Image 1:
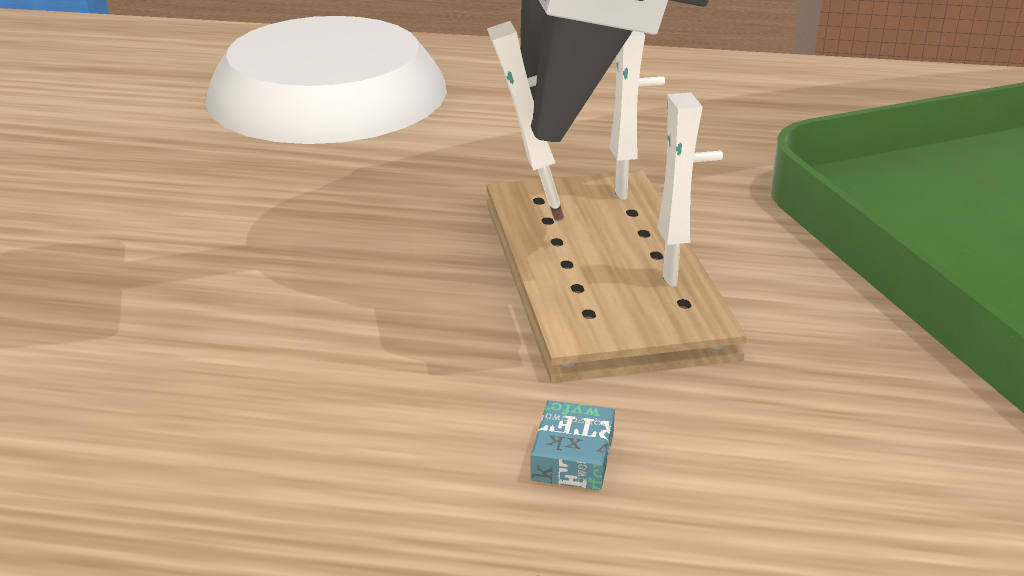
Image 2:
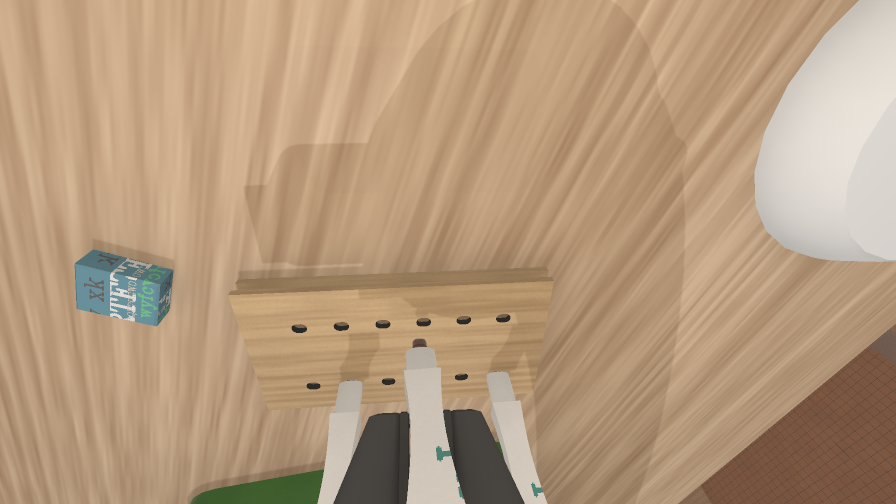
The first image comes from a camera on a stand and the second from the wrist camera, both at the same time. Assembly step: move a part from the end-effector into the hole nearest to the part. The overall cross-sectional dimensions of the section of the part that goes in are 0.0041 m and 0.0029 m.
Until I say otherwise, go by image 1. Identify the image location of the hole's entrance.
(557, 242)
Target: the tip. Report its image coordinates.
(558, 218)
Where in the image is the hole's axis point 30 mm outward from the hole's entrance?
(559, 146)
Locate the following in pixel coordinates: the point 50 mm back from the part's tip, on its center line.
(509, 56)
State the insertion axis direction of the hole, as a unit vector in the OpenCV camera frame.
[0.00, 0.84, 0.54]
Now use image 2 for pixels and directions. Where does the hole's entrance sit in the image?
(423, 322)
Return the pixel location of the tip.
(419, 342)
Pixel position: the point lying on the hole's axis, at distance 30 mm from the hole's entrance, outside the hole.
(428, 404)
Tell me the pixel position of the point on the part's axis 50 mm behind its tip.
(432, 485)
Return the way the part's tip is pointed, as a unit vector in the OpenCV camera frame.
[-0.11, -0.27, 0.96]
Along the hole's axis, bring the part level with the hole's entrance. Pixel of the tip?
(418, 322)
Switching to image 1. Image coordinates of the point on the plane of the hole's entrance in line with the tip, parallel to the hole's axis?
(558, 245)
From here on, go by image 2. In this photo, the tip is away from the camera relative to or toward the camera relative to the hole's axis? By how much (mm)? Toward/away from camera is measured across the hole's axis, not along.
0.0 mm
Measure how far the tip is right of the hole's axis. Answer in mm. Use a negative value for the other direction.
-1.6
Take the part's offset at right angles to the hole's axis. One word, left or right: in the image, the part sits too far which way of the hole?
left
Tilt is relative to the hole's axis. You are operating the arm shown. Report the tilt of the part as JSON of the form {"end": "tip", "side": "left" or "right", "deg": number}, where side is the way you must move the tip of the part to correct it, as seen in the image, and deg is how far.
{"end": "tip", "side": "right", "deg": 1.6}
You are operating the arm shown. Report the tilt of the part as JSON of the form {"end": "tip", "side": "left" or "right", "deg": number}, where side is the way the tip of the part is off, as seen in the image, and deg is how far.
{"end": "tip", "side": "left", "deg": 1.6}
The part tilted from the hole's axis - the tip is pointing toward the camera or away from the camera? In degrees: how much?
away, 15.9°
